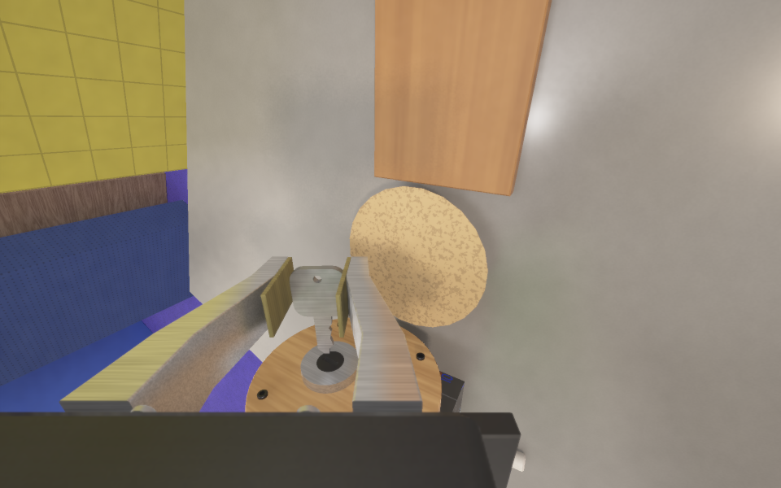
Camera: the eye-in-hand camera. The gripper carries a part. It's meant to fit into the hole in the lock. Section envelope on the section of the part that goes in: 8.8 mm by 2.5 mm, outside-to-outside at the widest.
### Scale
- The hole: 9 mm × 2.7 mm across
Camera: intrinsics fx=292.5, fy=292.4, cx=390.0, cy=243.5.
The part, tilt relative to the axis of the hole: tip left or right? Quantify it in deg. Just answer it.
Right, 1 degree
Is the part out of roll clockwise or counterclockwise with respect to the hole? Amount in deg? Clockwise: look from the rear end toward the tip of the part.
Counterclockwise, 30 degrees
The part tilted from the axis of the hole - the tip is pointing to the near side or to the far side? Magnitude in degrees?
Near side, 1 degree
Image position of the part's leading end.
(327, 351)
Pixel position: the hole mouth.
(330, 361)
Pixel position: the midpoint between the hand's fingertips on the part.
(321, 275)
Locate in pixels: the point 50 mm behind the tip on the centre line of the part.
(316, 267)
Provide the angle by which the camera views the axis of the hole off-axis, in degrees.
46 degrees
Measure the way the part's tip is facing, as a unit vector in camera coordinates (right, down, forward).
[0.01, 0.92, 0.39]
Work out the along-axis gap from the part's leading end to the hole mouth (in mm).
7.6 mm
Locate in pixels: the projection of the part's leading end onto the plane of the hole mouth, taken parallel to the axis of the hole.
(328, 362)
